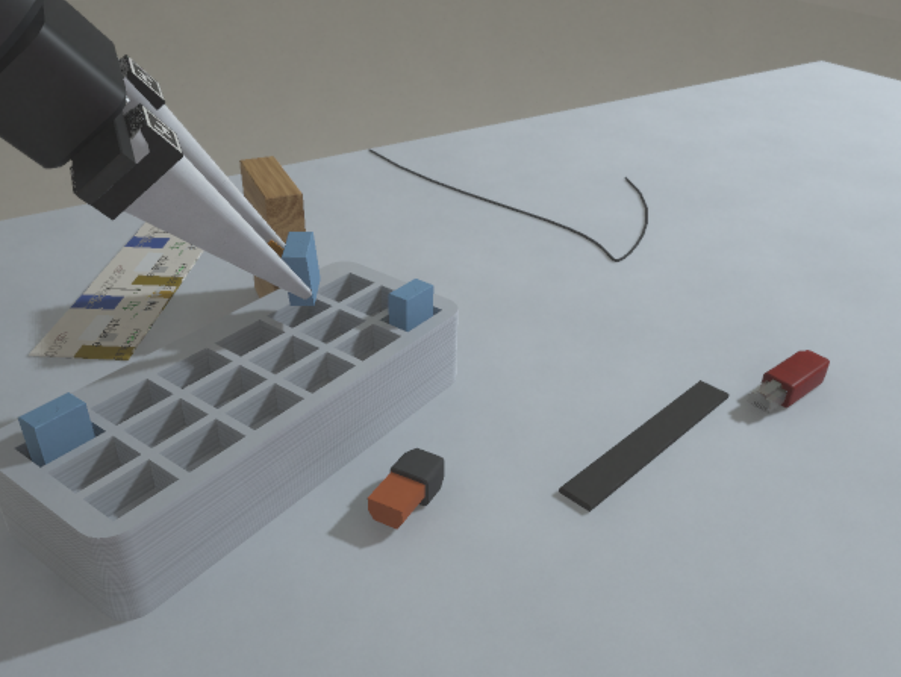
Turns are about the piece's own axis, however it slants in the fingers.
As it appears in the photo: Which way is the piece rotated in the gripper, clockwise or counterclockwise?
Clockwise
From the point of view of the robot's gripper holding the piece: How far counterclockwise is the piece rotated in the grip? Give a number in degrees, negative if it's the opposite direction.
-24
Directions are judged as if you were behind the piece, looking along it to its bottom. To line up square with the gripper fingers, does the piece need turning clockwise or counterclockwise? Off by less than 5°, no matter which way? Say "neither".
Counterclockwise
